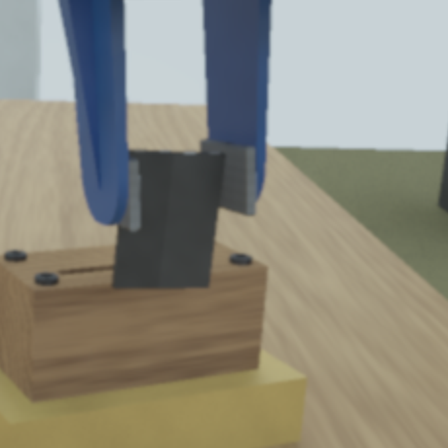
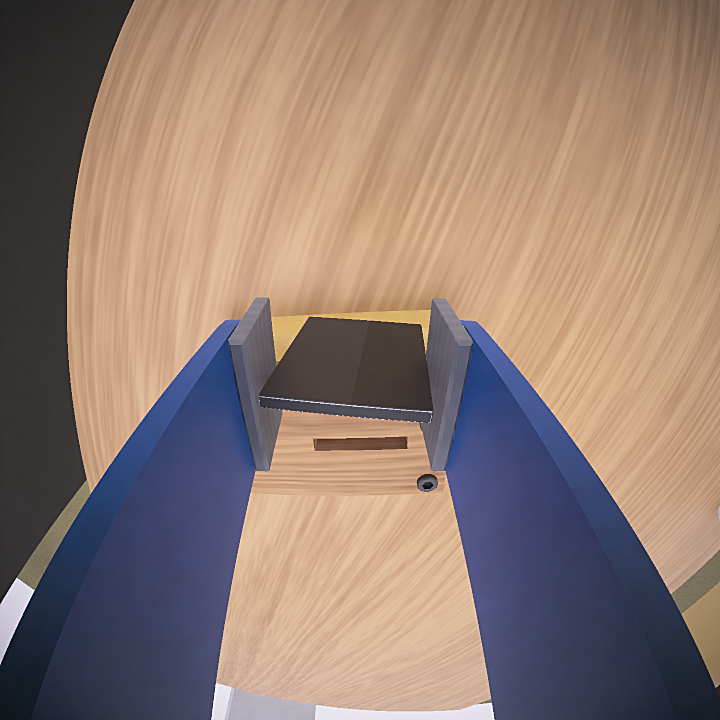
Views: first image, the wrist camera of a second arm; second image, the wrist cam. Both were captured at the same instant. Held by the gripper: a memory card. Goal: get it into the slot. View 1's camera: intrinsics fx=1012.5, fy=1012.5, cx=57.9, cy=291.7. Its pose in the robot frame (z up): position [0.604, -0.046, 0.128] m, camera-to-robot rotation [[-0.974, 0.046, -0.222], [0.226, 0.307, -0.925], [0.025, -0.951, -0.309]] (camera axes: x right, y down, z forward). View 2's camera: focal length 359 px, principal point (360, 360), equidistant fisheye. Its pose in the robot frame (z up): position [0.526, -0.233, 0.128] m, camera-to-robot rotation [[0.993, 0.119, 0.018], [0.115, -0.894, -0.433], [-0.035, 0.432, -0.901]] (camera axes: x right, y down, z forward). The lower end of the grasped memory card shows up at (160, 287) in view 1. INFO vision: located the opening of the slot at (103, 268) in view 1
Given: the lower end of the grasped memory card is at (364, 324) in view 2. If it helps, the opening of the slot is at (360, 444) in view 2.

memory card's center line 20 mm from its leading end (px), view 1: (170, 203)
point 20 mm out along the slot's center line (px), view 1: (106, 195)
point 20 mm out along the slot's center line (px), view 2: (357, 496)
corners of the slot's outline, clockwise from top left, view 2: (312, 438), (407, 436), (407, 448), (314, 450)
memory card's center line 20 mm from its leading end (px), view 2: (353, 368)
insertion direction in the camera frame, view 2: [0.04, -0.43, 0.90]
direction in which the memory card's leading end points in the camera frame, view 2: [0.10, -0.45, 0.89]
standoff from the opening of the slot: 6 mm
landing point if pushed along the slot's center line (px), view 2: (365, 315)
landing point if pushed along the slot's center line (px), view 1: (159, 313)
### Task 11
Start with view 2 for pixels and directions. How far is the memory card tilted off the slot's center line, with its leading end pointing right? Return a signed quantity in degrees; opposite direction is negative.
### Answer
4
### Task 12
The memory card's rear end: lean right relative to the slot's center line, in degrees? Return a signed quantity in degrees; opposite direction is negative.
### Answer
-4
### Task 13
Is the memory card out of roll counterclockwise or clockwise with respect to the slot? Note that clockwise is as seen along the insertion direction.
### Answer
clockwise
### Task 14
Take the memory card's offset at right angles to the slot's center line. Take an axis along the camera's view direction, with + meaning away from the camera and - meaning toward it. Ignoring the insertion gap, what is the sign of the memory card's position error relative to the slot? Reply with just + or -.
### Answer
-
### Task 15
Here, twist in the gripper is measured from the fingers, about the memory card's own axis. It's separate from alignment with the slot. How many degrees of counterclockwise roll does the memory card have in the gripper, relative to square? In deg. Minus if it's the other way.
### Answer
-1
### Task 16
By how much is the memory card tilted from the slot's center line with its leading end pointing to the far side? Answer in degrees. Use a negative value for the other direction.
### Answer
-1
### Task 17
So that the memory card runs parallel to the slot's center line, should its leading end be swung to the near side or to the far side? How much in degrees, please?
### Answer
1° to the far side
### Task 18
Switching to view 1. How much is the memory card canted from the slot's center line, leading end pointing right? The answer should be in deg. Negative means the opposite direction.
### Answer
-3
